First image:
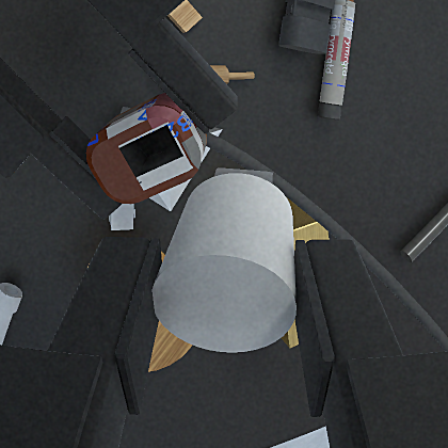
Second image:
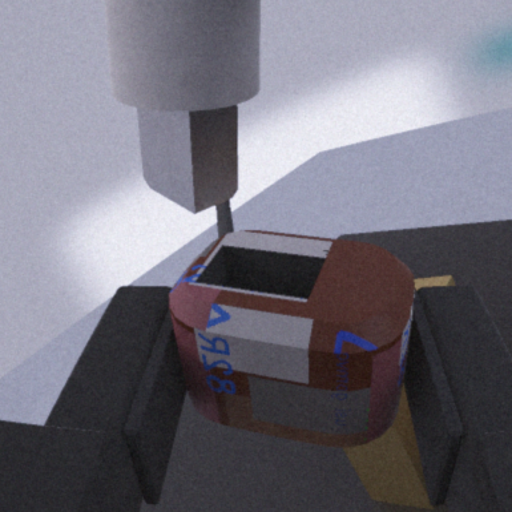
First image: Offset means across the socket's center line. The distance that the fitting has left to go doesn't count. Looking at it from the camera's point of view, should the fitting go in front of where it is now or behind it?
front

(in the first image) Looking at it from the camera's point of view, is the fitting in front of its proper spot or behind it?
behind

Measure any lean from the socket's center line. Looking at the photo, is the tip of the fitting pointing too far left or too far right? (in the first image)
It's pointing too far right.

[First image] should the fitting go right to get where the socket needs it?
no

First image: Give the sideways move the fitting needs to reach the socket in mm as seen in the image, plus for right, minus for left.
-23.5 mm

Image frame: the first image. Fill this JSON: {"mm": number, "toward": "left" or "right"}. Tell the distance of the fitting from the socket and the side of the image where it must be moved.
{"mm": 23.5, "toward": "left"}

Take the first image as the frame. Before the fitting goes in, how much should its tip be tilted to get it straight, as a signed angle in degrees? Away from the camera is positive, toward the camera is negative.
+2°

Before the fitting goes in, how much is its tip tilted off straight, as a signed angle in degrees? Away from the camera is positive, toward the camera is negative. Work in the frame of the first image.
-2°

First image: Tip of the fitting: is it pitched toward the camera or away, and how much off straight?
Toward, 2°

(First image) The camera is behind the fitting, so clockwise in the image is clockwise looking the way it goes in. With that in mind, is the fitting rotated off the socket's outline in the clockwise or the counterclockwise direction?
It's rotated off in the clockwise direction.

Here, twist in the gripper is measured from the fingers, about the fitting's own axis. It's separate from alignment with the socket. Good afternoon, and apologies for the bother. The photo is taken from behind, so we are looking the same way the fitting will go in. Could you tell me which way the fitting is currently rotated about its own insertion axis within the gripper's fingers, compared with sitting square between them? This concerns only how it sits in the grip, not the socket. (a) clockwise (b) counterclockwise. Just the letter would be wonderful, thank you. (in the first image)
a

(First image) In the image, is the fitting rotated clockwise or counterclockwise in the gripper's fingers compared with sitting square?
clockwise
